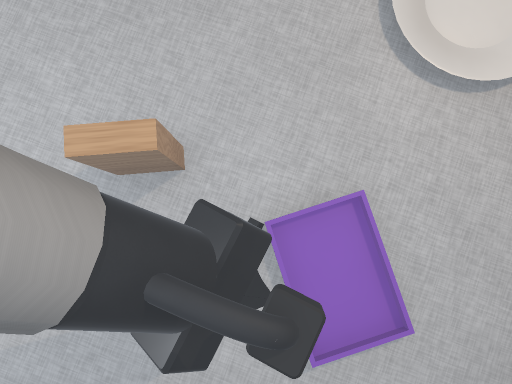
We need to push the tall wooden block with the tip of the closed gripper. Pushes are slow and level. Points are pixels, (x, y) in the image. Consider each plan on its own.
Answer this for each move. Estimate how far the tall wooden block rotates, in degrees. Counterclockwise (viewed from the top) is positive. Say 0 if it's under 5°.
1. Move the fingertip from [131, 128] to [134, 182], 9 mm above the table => 52
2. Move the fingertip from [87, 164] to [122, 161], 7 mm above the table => 0
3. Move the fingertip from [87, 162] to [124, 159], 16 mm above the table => 0
